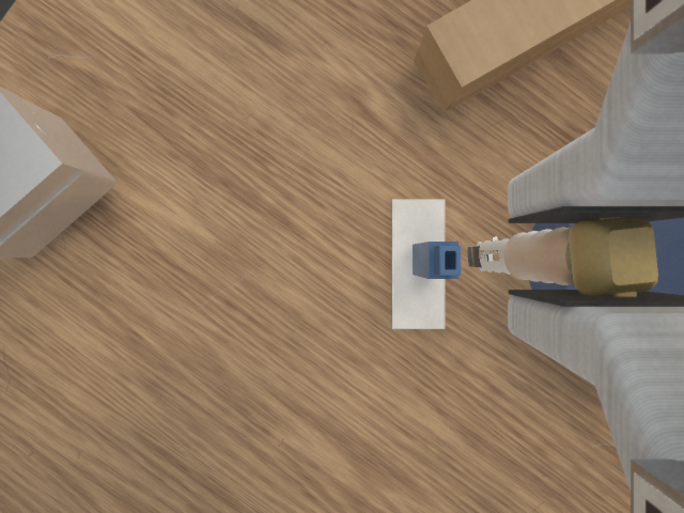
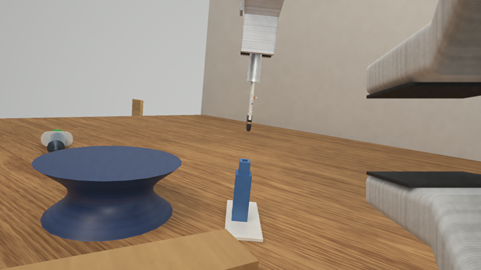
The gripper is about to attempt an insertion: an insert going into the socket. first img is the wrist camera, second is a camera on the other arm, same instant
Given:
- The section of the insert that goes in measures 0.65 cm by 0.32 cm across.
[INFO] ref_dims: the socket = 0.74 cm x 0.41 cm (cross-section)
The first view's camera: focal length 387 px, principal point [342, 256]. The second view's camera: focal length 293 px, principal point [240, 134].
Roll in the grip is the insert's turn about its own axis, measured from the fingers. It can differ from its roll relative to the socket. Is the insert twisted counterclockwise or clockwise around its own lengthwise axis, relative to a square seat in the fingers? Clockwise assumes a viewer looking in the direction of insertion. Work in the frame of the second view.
Counterclockwise
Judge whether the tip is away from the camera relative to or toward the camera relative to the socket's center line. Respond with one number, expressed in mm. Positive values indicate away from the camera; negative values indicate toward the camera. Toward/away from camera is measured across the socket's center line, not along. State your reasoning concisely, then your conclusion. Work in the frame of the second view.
The second view: tip at [248, 130], socket at [244, 160]
The first view: tip at [470, 256], socket at [450, 260]
Let g be the gap along the axis, d the offset away from the second view's camera, and s the offset to the right in the second view
s ≈ 0.0 mm
In the second view it looks 22.6 mm out along the axis: 0.97 g + 0.23 d = 22.6
In the first view it looks -1.6 mm across the axis (down is positive): 1.0 d - 0.02 s = -1.6
Solving: g = 23.7 mm, d = -1.6 mm
Answer: -1.6
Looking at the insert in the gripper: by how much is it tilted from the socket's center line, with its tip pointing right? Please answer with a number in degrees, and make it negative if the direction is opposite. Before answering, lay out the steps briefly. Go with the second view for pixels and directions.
Tip at [248, 130]
50 mm back along its center line: [254, 64]
If it were straight, that would be at [254, 64]
The difference has a component of 0.0 px right
At about 1.36 px/mm, that's 0.0 / 1.36 = 0.0 mm
Its tail end leans asin(0.0 / 50) = 0° that way
Answer: 0
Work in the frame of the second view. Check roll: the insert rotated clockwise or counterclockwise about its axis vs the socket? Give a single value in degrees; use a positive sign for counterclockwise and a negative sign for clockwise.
+6
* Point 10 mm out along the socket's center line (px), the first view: [458, 260]
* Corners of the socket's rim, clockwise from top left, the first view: [445, 251], [455, 251], [455, 270], [445, 270]
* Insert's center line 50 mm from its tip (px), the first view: [553, 256]
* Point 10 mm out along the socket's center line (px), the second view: [246, 147]
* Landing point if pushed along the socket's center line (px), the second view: [244, 160]
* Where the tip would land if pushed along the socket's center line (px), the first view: [450, 256]
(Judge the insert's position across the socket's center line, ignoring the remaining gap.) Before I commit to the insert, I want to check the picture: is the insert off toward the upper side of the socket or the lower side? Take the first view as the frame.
It's off toward the upper side in the picture.
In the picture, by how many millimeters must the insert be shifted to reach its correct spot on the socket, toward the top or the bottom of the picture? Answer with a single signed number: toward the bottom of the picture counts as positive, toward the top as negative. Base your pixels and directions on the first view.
+1.6 mm
